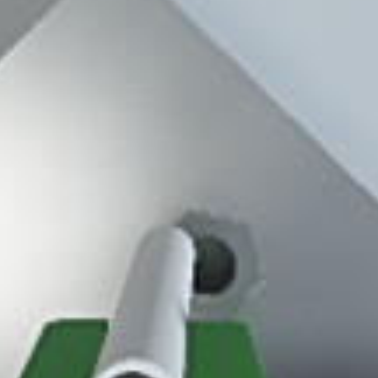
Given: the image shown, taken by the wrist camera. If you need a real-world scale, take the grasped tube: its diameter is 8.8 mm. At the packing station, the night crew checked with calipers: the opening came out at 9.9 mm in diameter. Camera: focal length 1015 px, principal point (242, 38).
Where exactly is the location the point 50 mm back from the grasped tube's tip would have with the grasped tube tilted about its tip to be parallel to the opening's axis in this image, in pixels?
(152, 306)
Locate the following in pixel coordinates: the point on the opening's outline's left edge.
(178, 267)
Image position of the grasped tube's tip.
(165, 253)
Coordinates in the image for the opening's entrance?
(207, 266)
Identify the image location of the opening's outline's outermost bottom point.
(207, 296)
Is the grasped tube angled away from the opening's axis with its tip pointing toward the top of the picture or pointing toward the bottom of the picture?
up
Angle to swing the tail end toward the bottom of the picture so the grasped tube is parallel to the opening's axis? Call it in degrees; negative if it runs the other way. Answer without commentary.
-7
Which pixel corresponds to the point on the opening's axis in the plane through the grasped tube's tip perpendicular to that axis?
(209, 279)
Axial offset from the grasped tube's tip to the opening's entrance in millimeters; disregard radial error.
Hard to tell from nearly end-on: probably 0 to 18 mm. A side view would help.
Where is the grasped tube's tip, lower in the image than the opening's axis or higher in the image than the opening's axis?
higher
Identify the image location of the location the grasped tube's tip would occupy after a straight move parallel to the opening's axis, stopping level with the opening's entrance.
(167, 243)
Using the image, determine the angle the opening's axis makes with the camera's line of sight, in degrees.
7°
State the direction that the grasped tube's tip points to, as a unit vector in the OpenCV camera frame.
[-0.02, -0.03, 1.00]
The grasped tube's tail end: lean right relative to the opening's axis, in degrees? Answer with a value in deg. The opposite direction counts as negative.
-1
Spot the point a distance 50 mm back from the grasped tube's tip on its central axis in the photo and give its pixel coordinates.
(139, 370)
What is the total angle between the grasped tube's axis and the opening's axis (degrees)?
8°
